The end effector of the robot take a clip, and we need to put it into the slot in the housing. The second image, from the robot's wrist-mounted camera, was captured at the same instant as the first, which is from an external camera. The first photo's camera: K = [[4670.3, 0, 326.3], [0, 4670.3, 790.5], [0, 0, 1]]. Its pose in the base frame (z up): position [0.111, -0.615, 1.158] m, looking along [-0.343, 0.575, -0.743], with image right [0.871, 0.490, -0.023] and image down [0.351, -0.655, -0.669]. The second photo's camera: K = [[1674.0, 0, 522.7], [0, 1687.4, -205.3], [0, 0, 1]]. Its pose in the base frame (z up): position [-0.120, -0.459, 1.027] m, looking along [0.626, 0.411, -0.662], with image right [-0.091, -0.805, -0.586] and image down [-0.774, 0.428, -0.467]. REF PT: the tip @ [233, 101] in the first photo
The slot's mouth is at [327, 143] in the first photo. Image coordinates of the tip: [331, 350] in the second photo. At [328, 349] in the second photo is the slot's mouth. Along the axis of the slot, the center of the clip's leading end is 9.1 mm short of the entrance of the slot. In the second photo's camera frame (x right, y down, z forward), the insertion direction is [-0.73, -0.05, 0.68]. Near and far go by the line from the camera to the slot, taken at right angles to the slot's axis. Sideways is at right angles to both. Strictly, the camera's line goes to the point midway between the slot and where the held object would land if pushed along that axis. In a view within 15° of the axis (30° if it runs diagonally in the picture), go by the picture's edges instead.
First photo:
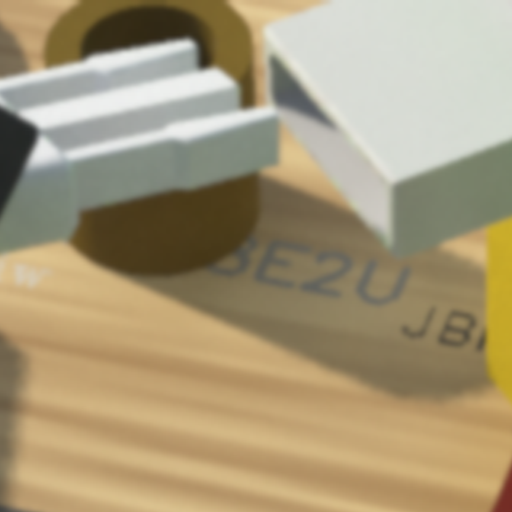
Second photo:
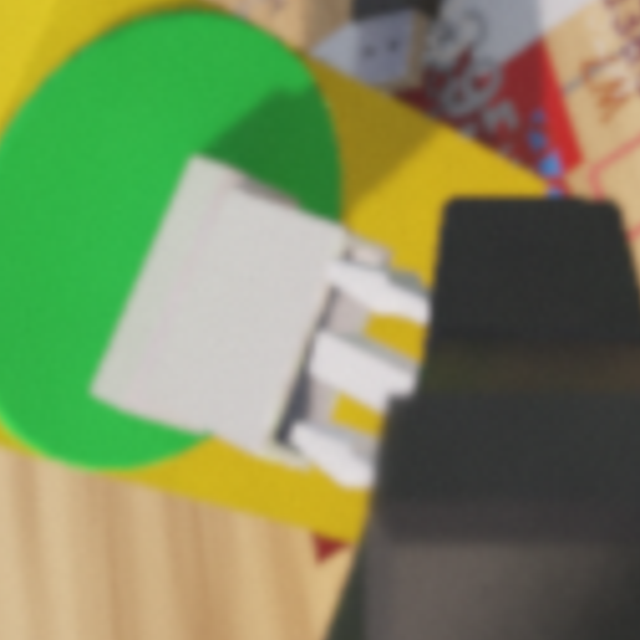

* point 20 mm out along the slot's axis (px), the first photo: [124, 217]
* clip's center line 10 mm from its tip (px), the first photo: [127, 125]
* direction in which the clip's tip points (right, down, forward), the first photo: [0.89, -0.25, 0.37]
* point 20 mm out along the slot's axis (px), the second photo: [456, 404]
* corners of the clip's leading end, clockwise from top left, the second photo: [331, 258], [369, 262], [330, 442], [291, 442]
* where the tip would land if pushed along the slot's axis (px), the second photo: [275, 326]
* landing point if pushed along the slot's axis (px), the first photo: [326, 68]
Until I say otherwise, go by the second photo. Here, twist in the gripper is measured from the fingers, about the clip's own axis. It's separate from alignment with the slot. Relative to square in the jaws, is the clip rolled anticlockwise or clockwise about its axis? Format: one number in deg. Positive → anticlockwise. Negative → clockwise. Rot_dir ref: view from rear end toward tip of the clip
-15
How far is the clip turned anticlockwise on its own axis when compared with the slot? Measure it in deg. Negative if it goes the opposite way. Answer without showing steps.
14
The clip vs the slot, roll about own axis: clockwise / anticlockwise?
anticlockwise
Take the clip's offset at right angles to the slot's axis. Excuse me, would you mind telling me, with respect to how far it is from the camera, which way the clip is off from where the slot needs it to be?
Too near the camera
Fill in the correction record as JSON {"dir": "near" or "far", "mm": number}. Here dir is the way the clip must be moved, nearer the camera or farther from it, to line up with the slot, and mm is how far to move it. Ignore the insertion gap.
{"dir": "far", "mm": 8.6}
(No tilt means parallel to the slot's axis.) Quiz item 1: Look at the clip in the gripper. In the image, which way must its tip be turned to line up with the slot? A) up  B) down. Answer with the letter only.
B
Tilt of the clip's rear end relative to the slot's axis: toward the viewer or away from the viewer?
toward
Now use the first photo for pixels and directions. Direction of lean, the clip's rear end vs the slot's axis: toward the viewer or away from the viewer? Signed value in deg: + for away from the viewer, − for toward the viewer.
-3
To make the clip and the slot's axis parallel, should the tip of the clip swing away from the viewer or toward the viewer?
toward
